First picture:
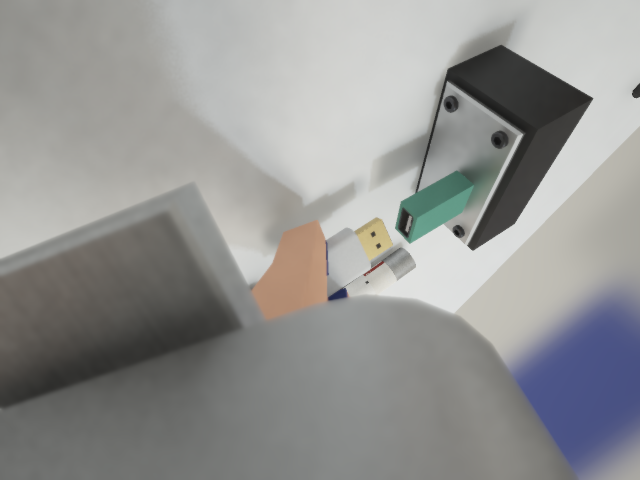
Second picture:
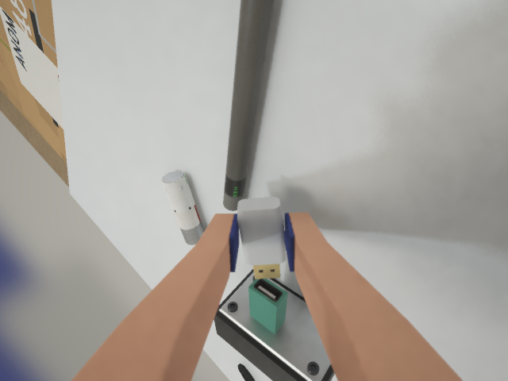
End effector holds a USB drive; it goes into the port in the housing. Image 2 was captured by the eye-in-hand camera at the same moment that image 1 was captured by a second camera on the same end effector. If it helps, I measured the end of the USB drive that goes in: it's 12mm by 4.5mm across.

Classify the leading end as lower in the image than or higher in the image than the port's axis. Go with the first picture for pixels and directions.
higher

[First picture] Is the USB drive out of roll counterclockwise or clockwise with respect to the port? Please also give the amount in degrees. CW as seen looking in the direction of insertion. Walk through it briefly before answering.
Across its leading end, its midline runs from (379, 217) to (390, 243)
Matched to the port, that would run from (385, 222) to (384, 239)
So it's rolled about 38° counterclockwise
So: counterclockwise, 38°

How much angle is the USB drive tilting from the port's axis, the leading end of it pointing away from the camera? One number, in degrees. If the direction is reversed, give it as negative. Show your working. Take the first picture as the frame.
Leading end at (385, 231)
20 mm back along its center line: (342, 258)
If it were straight, that would be at (341, 255)
The difference has a component of 1.8 px away from the camera
At about 0.87 px/mm, that's 1.8 / 0.87 = 2.1 mm
Its tail end leans asin(2.1 / 20) = 6° that way, so its leading end points toward the camera
So: -6

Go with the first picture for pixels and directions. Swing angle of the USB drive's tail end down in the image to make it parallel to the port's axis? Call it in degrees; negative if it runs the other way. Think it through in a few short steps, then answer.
Leading end at (385, 231)
20 mm back along its center line: (342, 258)
If it were straight, that would be at (341, 255)
The difference has a component of 2.8 px down in the image
At about 2.72 px/mm, that's 2.8 / 2.72 = 1.0 mm
Its tail end leans asin(1.0 / 20) = 3° that way, so its leading end points up in the image
So: -3

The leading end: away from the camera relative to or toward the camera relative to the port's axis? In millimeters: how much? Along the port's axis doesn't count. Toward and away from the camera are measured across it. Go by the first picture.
away, 3.2 mm

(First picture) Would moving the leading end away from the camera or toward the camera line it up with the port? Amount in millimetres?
toward, 3.2 mm
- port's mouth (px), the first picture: (405, 223)
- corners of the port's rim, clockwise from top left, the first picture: (403, 208), (412, 217), (407, 237), (398, 228)
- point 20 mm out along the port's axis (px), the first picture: (362, 248)
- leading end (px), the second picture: (267, 274)
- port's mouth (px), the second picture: (267, 289)
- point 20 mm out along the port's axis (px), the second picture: (268, 265)
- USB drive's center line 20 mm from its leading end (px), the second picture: (264, 245)
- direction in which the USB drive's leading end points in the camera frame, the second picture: [0.11, 0.79, 0.61]
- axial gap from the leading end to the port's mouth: 7.4 mm
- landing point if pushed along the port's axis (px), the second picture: (267, 283)
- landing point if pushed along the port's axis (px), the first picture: (400, 222)

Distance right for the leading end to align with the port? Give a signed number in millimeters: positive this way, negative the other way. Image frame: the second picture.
+0.3

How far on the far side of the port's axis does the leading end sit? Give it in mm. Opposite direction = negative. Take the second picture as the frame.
+3.5
